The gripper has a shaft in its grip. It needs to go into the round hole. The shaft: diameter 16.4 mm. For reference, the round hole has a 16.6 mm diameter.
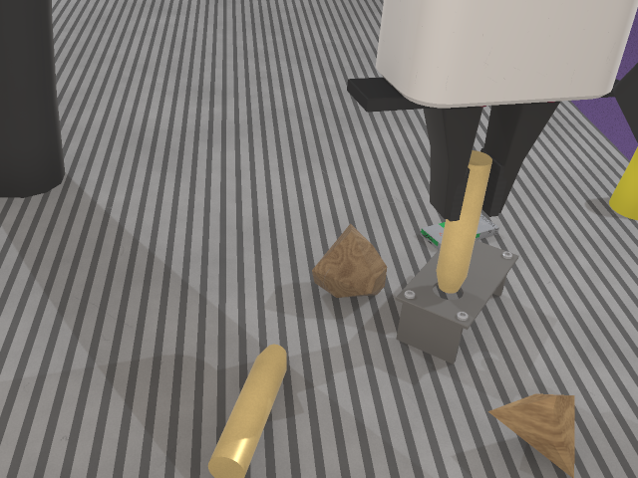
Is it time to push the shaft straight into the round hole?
Yes. It's lined up and straight, so push it straight in.

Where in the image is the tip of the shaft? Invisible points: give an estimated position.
(448, 287)

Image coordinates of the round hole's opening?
(447, 290)

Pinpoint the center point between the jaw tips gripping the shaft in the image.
(464, 208)

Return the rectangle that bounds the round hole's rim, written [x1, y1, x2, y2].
[432, 281, 463, 299]

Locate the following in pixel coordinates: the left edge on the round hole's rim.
(432, 287)

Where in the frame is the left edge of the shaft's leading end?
(438, 285)

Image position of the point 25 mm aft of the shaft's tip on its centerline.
(456, 248)

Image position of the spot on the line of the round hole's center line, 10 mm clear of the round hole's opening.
(451, 275)

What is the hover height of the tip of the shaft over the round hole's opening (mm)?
2.2 mm

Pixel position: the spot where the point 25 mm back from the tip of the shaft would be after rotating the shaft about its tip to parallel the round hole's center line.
(456, 248)

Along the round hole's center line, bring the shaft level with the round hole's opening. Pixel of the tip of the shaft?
(447, 290)
